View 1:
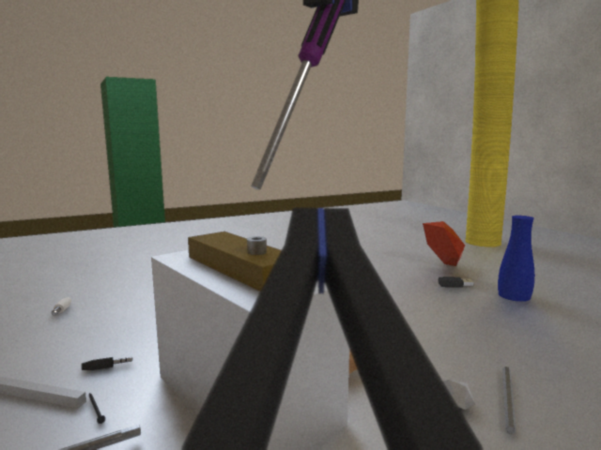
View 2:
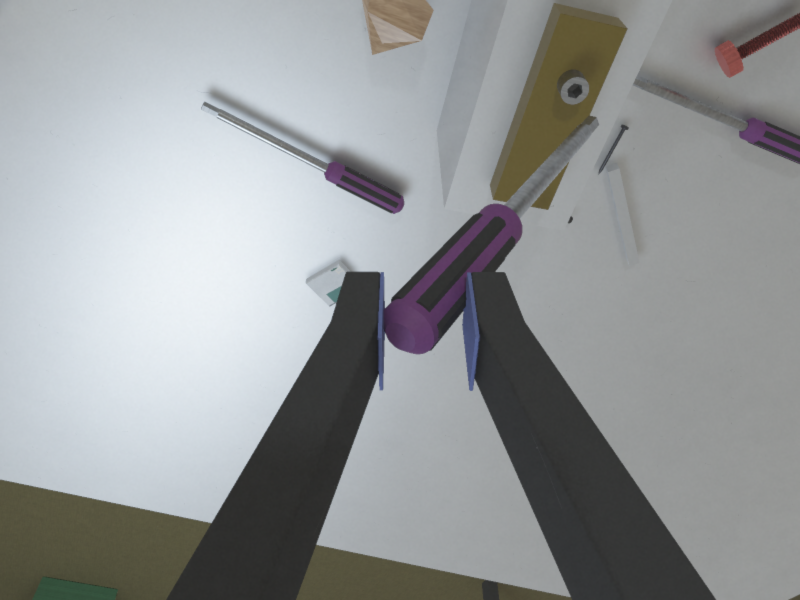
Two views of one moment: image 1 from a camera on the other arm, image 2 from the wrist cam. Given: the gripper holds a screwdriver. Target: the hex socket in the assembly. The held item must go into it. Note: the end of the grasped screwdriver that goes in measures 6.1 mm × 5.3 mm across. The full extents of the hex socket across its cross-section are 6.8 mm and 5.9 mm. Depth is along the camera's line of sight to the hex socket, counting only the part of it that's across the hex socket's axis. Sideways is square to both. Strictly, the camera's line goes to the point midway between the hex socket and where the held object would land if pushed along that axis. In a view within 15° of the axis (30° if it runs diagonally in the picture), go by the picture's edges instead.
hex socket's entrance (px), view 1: [256, 238]
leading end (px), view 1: [255, 188]
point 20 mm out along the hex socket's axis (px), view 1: [255, 204]
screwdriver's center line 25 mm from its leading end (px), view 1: [271, 149]
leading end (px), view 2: [591, 122]
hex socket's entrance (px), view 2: [574, 90]
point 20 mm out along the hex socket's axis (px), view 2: [586, 111]
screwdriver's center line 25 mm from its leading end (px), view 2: [570, 146]
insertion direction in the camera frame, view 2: [0.01, -0.66, 0.75]
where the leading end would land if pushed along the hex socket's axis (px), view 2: [574, 91]
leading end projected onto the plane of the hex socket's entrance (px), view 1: [256, 238]
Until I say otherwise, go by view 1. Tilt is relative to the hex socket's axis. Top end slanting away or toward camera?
away
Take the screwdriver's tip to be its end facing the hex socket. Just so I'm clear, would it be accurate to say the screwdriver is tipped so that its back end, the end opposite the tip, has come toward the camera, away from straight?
No
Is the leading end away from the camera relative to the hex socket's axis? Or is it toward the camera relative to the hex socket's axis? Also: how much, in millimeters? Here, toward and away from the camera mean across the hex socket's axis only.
away, 0.1 mm
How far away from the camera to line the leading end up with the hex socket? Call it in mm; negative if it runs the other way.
-0.1
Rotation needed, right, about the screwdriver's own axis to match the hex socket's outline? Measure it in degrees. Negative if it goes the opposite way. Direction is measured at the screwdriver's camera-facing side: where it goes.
-12
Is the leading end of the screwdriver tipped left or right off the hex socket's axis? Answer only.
left
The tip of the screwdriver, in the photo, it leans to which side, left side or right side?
left
